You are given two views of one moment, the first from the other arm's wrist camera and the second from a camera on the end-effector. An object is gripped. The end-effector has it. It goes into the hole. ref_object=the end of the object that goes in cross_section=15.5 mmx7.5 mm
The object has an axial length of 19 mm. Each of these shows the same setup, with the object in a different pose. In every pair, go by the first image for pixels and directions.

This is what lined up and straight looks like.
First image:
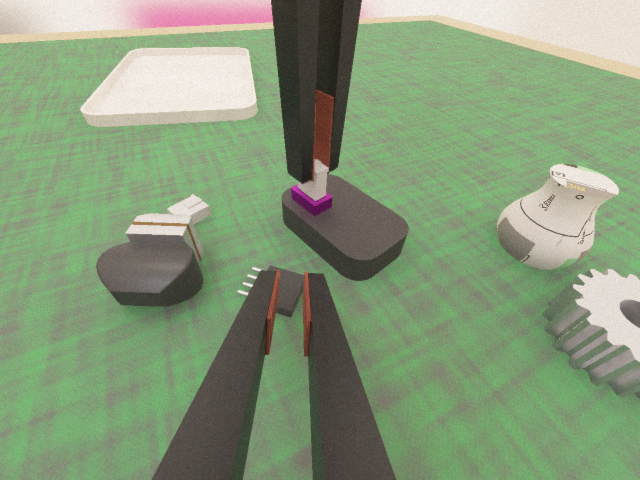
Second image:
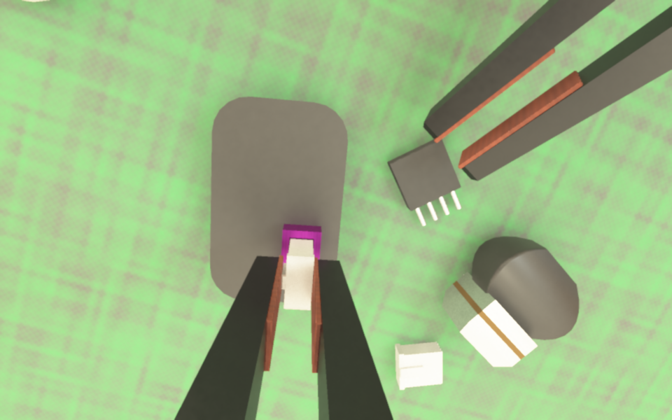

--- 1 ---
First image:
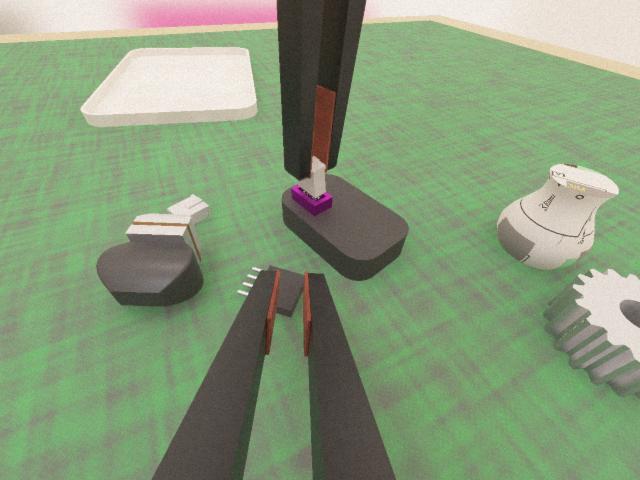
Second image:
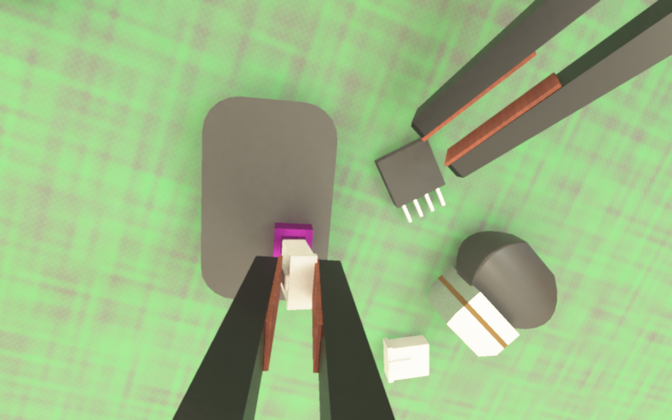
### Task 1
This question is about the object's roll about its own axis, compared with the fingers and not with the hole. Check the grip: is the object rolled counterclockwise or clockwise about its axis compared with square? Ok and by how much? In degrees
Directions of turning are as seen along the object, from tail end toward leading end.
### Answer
0°
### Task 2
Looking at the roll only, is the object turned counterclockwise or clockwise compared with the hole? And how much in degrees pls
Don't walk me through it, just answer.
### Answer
0°
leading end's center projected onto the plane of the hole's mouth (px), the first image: (311, 192)
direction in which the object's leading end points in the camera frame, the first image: [0.06, 0.63, 0.77]

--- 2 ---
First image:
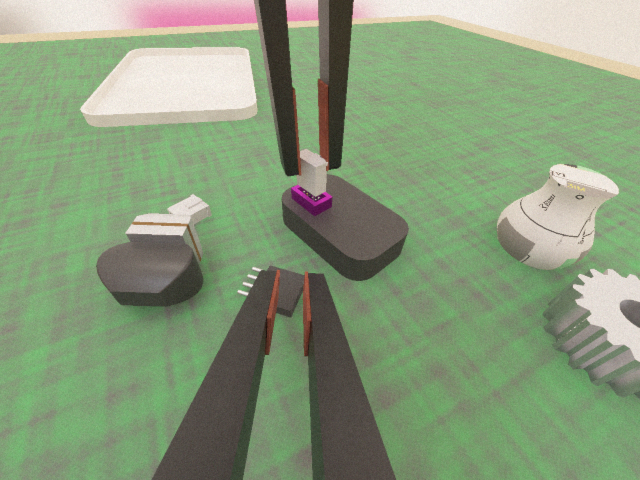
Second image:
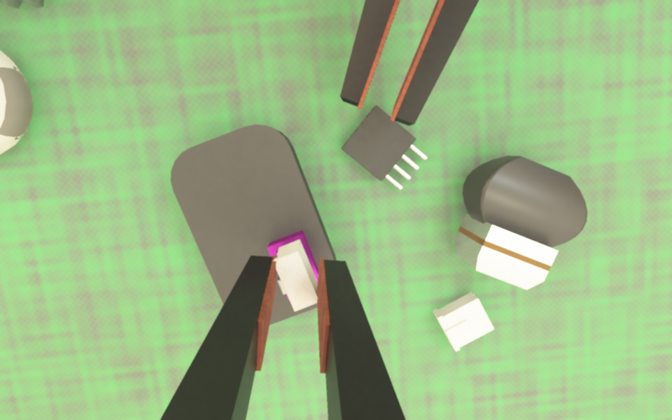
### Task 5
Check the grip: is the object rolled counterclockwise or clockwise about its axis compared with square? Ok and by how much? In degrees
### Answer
26° counterclockwise
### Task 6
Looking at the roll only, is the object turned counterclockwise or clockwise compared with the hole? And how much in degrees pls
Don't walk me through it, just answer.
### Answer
1° counterclockwise
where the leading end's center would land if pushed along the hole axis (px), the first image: (311, 196)
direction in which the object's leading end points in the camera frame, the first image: [-0.01, 0.70, 0.71]

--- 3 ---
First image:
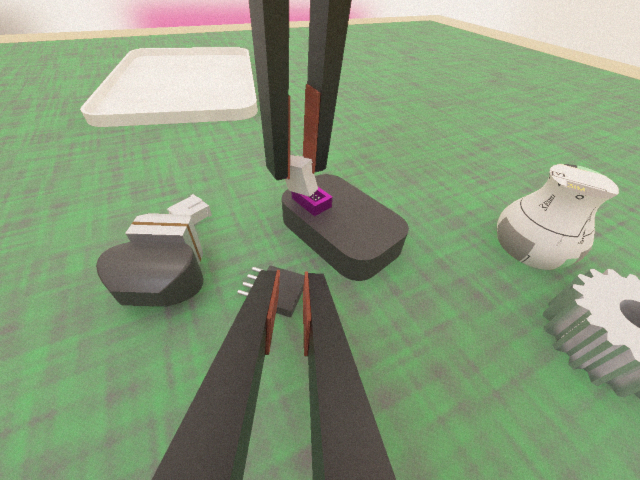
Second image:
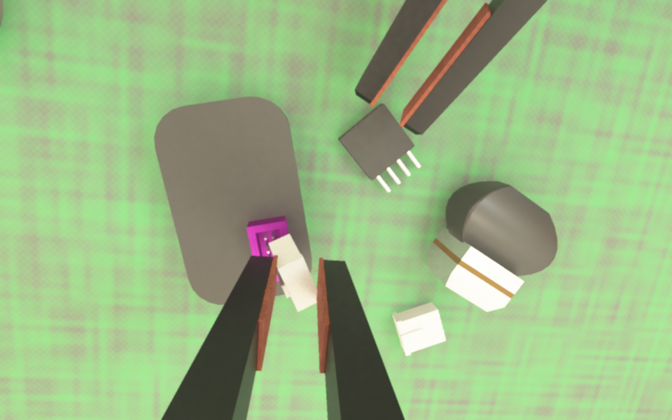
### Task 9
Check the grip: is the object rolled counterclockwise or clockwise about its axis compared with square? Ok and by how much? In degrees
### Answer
24° counterclockwise
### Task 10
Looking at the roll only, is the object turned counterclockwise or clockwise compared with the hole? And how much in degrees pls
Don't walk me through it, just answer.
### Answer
12° counterclockwise
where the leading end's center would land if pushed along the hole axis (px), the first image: (303, 195)
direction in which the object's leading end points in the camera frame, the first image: [0.22, 0.69, 0.69]

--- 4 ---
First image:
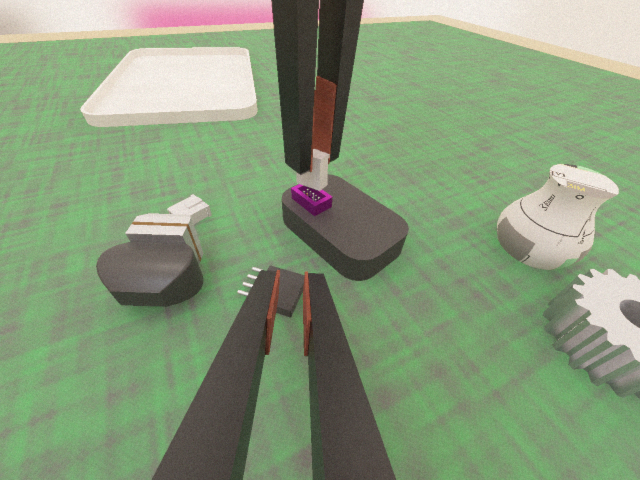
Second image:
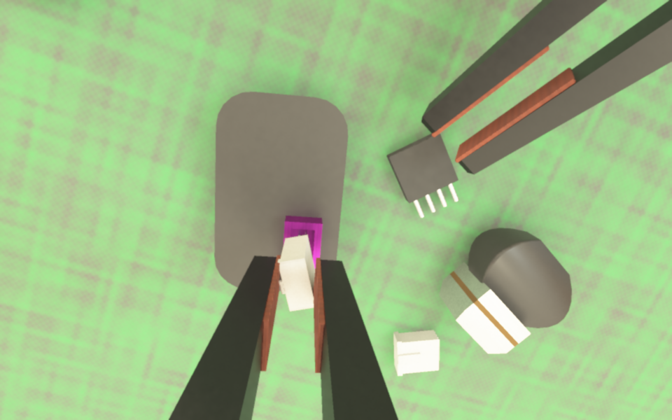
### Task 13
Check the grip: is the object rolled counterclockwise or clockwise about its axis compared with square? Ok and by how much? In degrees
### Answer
15° counterclockwise
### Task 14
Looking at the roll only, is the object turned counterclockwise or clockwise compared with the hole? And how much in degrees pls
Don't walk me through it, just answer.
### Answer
15° counterclockwise
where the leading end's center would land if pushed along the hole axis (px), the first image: (311, 192)
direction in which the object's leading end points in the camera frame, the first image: [0.00, 0.77, 0.63]
